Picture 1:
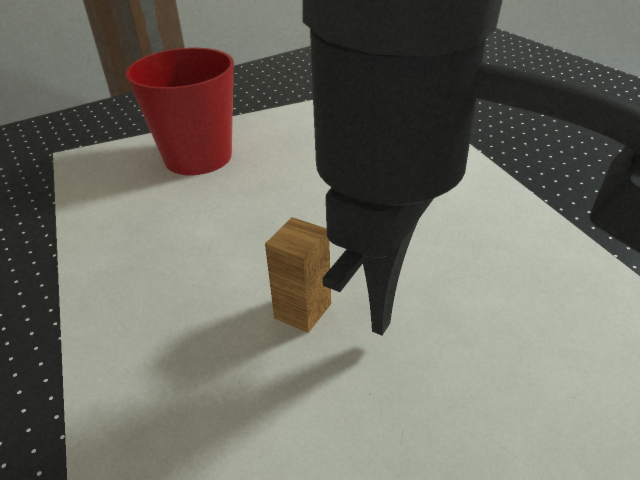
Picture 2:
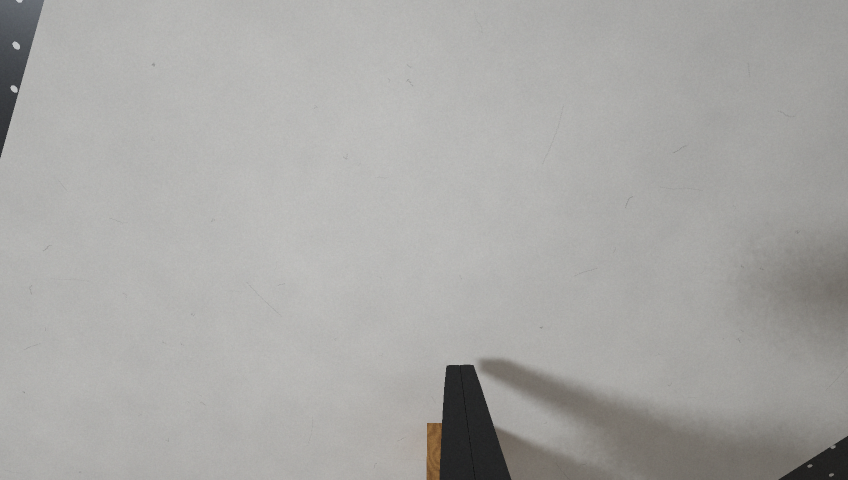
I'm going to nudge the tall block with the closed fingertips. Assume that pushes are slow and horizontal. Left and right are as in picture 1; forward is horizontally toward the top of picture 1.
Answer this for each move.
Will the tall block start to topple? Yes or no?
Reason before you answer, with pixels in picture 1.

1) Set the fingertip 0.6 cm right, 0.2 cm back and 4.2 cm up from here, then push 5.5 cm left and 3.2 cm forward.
Center of mass: (300, 275)
Path: (394, 281) to (297, 247)
The push is 5.5 cm up, and the edge of the base is 1.3 cm past the center of mass.
Tipping takes table friction over about 0.2, and most tables have more.
Answer: Yes
